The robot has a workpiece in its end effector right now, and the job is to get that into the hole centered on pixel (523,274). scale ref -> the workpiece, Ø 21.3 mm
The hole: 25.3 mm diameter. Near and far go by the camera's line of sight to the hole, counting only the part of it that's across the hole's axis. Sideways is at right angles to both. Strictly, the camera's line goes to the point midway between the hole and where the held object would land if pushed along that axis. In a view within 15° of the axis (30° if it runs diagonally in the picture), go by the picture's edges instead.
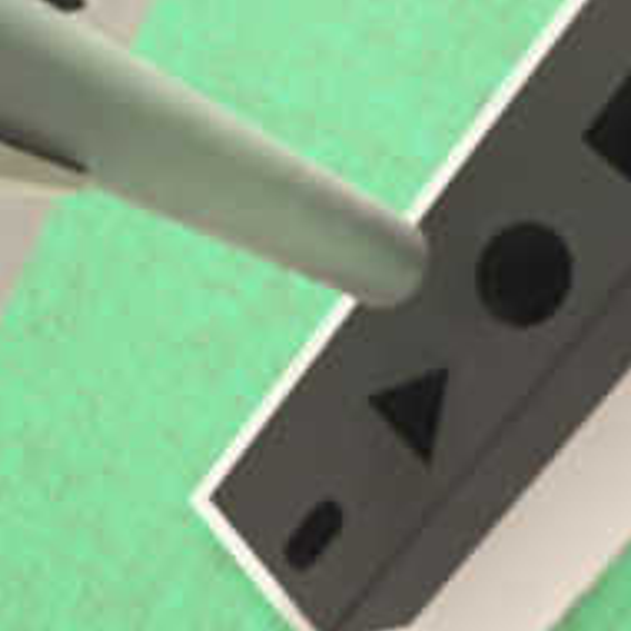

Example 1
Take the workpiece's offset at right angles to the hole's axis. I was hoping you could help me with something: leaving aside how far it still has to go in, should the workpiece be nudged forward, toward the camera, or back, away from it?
forward
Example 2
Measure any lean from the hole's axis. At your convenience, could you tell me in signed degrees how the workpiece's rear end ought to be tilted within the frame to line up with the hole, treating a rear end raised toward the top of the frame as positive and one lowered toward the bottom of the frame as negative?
-4°
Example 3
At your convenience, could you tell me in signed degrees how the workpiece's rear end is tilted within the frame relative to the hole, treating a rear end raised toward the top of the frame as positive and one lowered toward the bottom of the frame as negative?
+4°
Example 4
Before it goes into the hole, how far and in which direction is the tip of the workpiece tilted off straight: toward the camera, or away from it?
2° toward the camera
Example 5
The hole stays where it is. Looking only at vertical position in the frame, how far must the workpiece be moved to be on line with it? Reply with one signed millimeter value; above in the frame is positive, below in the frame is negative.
+9.1 mm
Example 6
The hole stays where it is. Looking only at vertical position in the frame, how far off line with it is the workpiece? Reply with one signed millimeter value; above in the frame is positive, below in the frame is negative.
-9.1 mm
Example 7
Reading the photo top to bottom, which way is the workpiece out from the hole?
Toward the bottom
